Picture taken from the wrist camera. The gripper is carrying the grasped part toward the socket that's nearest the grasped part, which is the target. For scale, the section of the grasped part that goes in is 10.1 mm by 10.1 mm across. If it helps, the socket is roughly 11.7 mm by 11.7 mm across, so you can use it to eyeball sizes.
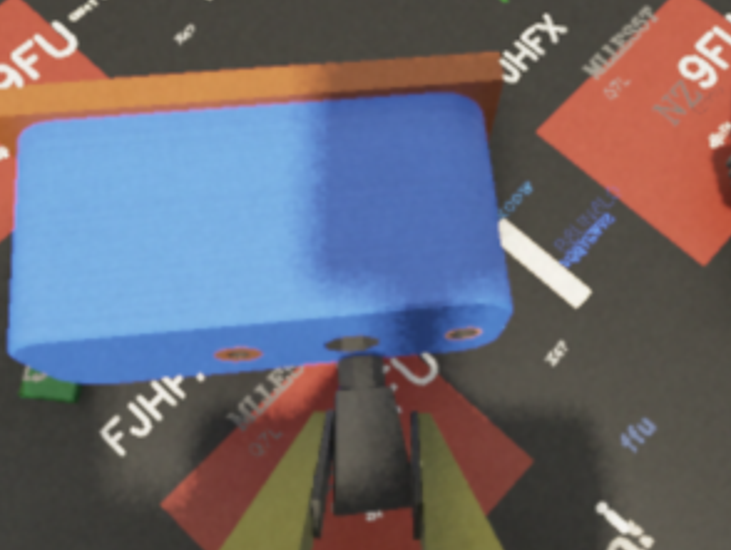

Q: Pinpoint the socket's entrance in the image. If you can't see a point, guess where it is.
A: [351, 344]

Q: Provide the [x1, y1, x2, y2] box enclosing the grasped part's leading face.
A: [338, 355, 381, 363]

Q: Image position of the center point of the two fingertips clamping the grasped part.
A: [372, 427]

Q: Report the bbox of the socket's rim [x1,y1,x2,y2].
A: [323, 335, 379, 352]

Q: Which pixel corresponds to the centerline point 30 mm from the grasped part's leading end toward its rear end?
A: [372, 493]

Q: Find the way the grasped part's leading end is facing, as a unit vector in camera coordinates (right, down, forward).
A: [-0.10, -0.99, 0.13]

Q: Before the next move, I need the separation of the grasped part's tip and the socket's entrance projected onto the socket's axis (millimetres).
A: 1.3 mm

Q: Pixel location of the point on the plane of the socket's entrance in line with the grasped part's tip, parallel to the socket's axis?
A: [359, 353]

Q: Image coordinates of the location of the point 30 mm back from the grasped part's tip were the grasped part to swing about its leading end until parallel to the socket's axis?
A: [371, 493]

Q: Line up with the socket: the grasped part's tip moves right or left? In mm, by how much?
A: left, 1.4 mm

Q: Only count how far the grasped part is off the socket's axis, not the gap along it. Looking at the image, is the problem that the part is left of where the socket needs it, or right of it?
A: It's right of it.

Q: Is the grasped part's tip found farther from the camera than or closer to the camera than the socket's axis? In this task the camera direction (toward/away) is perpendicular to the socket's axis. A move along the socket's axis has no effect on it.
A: farther

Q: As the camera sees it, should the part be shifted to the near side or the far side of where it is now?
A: the near side

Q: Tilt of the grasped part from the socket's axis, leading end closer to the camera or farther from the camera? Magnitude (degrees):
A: closer, 6°

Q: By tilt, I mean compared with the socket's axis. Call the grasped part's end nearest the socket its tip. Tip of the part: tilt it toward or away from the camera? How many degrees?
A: Away, 6°

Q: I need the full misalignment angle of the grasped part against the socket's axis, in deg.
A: 6°
